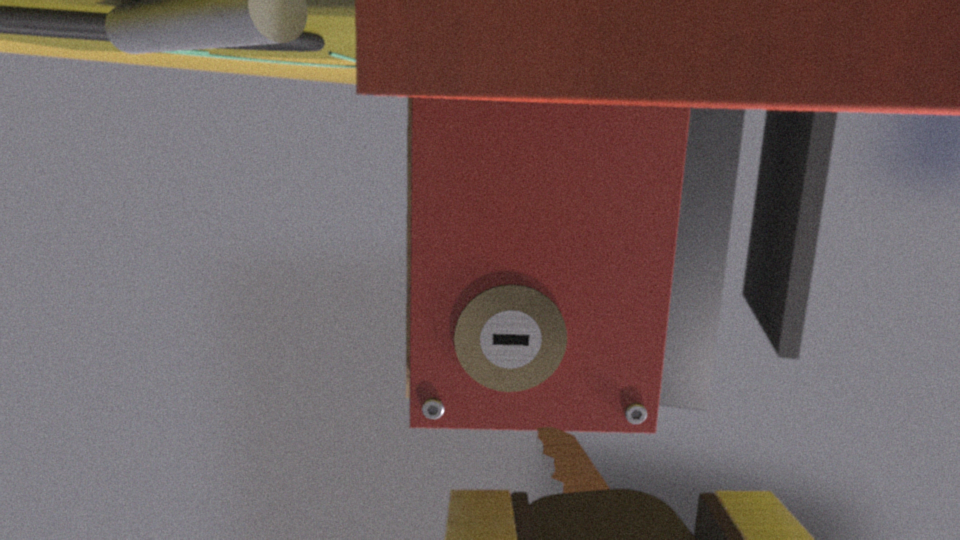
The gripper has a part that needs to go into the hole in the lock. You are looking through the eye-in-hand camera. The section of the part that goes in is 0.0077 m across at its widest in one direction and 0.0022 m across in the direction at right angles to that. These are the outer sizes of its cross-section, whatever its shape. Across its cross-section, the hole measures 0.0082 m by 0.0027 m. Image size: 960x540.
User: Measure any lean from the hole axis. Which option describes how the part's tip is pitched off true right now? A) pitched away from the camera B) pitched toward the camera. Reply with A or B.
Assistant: B

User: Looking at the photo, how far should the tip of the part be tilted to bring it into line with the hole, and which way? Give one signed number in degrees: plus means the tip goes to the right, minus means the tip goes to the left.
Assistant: 10°

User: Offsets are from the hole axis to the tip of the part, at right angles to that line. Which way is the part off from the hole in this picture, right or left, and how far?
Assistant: Right, 2.7 mm

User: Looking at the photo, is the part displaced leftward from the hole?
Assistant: No

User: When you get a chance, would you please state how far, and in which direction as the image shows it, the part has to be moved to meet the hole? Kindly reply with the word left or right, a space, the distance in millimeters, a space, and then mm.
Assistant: left 2.7 mm
